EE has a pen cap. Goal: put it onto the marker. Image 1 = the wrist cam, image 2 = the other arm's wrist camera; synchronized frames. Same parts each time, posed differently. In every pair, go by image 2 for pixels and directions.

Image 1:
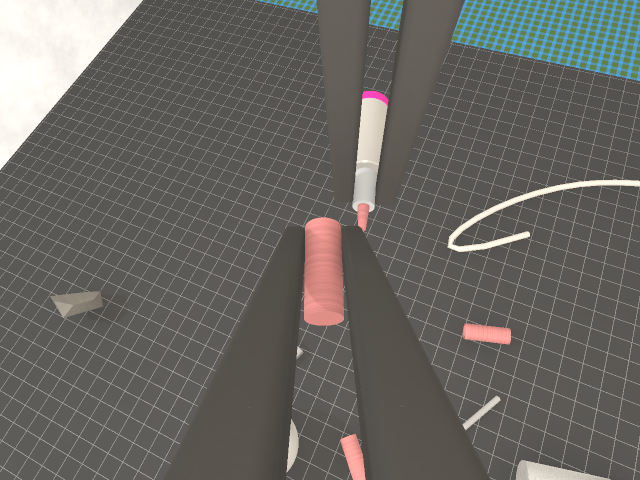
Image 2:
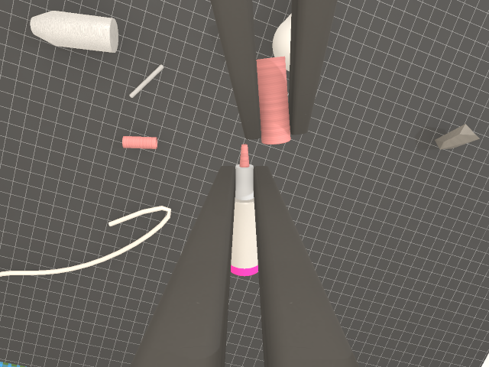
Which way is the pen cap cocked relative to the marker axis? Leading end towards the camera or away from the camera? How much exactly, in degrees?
Away, 1 degree

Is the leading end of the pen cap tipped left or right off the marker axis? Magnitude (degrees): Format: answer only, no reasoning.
Right, 6 degrees

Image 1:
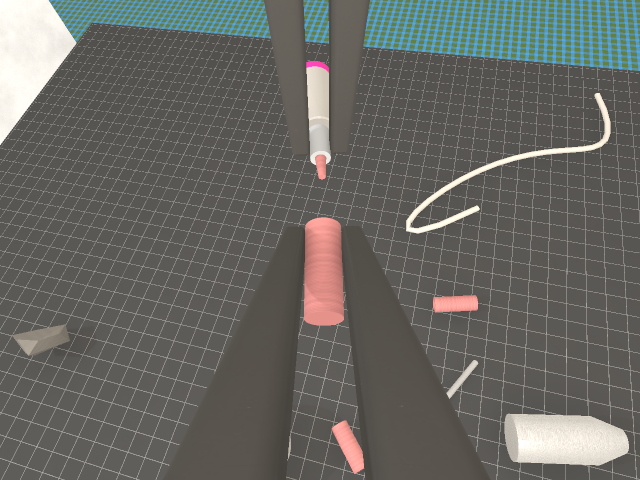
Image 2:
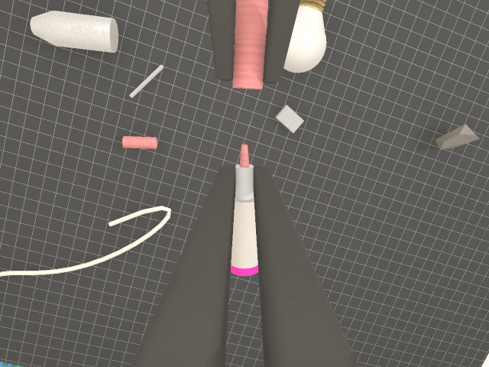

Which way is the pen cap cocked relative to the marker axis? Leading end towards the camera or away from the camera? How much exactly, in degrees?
Towards, 4 degrees

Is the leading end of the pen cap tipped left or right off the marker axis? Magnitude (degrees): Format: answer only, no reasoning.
Left, 3 degrees
